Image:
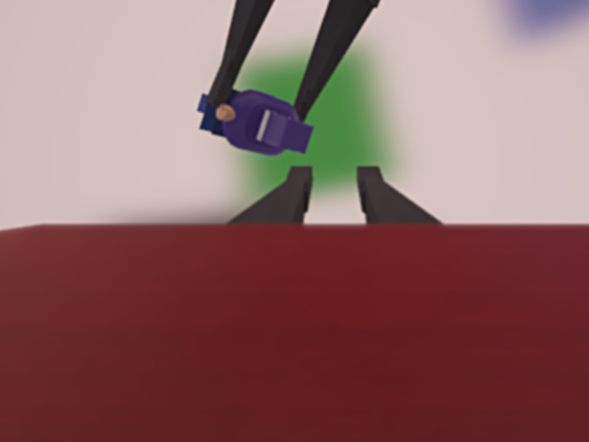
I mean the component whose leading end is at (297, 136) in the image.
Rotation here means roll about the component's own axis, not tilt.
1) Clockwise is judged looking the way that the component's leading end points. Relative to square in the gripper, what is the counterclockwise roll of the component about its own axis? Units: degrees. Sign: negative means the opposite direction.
-6

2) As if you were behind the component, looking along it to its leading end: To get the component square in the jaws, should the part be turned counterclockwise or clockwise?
Counterclockwise
